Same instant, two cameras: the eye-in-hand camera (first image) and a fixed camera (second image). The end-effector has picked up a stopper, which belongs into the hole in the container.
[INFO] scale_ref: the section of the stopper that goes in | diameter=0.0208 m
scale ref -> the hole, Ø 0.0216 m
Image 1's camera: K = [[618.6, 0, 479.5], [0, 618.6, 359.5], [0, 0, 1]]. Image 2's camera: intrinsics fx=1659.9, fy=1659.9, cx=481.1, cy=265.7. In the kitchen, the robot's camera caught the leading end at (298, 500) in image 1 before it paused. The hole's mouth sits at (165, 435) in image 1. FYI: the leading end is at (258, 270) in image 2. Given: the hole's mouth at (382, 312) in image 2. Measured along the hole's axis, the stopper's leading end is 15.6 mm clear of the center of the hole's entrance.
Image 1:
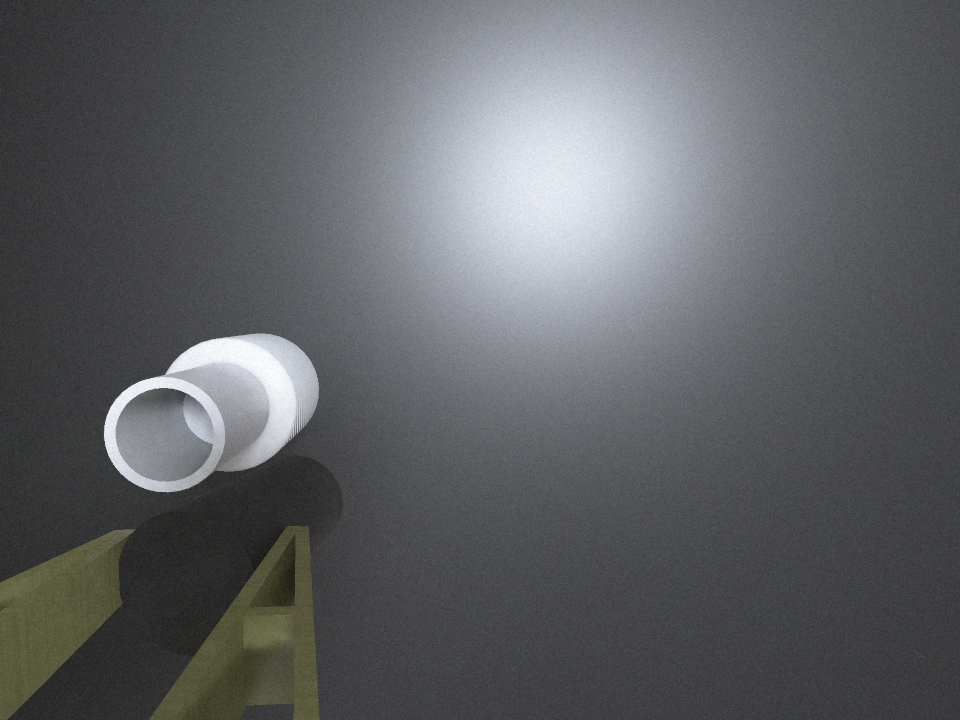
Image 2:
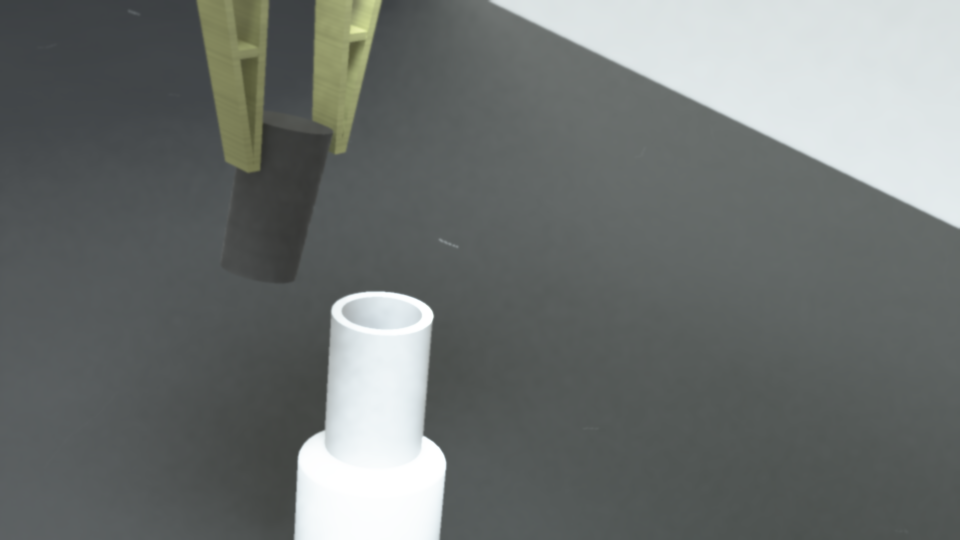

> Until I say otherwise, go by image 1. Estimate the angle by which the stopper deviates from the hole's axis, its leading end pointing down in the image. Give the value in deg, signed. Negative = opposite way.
-1
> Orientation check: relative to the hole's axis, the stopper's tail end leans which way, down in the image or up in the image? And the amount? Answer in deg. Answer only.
Down, 1°
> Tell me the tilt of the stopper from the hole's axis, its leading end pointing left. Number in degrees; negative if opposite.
-13
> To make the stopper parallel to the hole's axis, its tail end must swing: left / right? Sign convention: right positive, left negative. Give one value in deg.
13
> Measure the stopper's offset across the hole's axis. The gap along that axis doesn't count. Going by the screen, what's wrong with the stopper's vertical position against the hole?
It's low
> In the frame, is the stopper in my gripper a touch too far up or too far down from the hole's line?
down
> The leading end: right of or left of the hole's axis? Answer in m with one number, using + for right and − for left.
0.0327
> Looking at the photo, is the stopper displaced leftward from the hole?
No
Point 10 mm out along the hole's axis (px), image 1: (145, 444)
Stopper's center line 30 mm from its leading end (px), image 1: (218, 560)
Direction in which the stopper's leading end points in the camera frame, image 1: [0.14, -0.09, 0.99]
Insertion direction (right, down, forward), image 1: [-0.08, -0.08, 0.99]
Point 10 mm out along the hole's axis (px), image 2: (384, 278)
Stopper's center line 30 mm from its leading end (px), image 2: (282, 155)
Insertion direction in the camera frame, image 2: [-0.08, 0.92, 0.39]
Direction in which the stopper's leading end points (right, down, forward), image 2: [-0.23, 0.95, 0.22]
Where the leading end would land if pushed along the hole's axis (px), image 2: (256, 327)
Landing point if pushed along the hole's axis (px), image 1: (312, 480)
